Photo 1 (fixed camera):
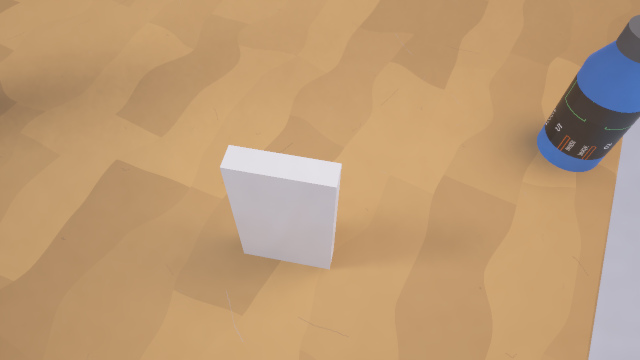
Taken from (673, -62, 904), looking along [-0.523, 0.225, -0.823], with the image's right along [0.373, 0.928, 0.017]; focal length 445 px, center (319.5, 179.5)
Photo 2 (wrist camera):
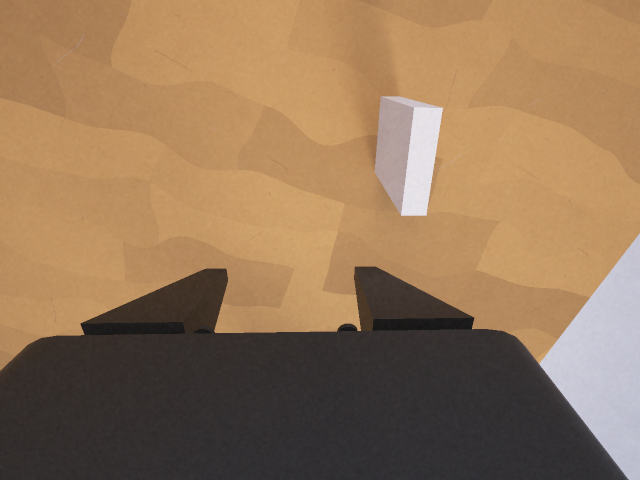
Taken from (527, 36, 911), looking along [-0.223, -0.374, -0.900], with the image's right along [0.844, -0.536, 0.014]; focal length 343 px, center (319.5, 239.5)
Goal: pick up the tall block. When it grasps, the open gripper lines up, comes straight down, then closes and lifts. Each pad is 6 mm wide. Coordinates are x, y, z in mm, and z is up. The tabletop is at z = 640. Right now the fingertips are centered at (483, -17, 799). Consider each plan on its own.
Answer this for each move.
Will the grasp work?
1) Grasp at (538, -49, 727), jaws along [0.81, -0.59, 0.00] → Yes
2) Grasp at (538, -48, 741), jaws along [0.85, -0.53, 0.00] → No
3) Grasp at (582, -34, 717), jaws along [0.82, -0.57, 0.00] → No
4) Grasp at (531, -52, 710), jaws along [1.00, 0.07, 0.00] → No
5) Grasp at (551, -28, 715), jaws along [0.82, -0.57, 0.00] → Yes
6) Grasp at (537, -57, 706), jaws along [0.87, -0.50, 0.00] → Yes
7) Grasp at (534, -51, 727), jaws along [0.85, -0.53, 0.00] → Yes
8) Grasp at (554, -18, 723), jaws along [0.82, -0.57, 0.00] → Yes
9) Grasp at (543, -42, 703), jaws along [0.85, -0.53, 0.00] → Yes
